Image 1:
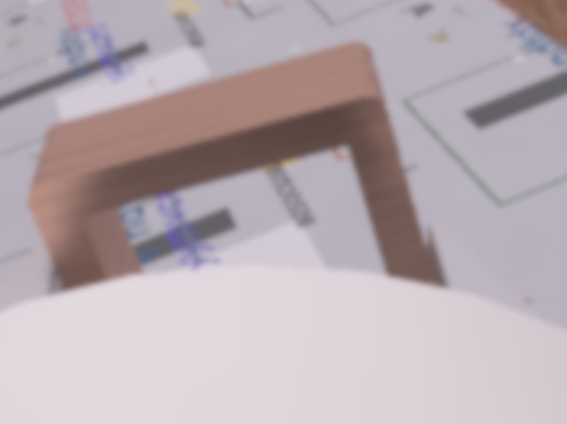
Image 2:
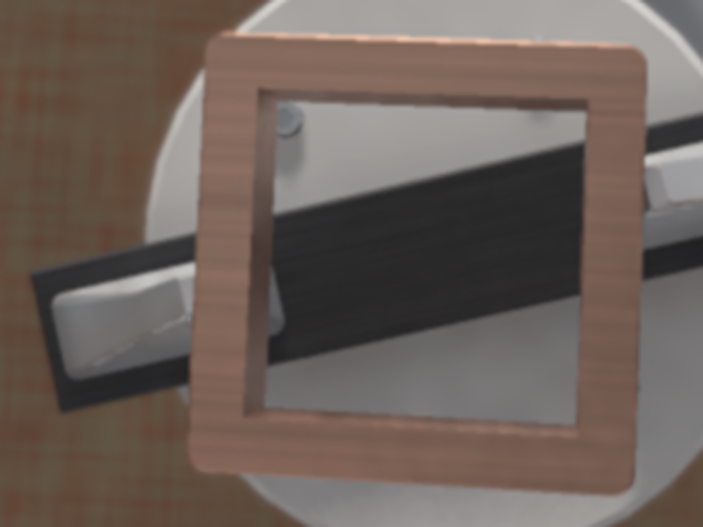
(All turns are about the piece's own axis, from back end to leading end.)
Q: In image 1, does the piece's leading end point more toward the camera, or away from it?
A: Away
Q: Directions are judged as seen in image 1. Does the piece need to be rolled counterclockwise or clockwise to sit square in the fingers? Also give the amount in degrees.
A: Clockwise, 16°
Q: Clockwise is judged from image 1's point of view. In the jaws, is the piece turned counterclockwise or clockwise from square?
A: Counterclockwise
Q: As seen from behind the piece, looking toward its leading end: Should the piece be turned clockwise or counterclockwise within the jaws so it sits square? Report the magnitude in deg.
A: Clockwise, 16°
